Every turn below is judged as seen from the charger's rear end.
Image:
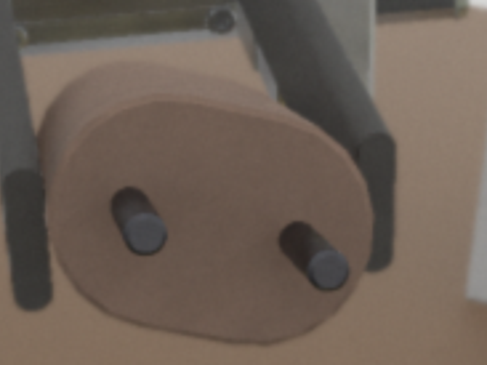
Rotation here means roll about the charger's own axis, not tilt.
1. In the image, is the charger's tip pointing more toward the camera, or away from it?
toward
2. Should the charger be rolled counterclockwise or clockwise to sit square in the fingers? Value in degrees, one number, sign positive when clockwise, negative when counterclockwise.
+17.4
